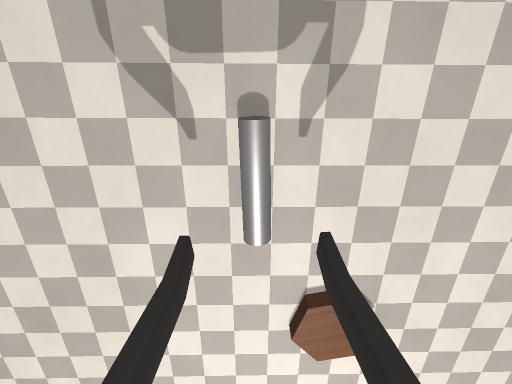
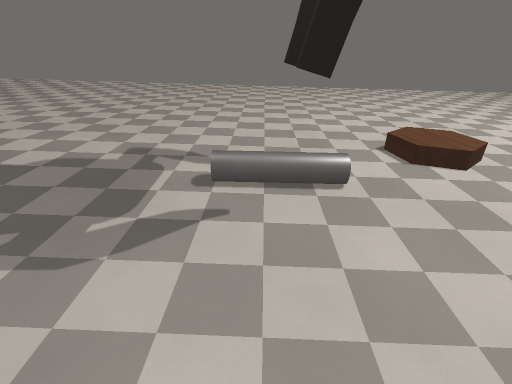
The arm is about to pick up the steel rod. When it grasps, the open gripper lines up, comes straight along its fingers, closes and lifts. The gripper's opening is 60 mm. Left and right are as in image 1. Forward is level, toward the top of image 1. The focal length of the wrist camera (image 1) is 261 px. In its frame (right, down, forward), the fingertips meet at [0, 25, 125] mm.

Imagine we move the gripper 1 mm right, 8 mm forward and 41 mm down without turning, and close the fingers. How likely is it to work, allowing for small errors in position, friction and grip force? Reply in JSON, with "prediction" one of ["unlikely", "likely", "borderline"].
{"prediction": "unlikely"}
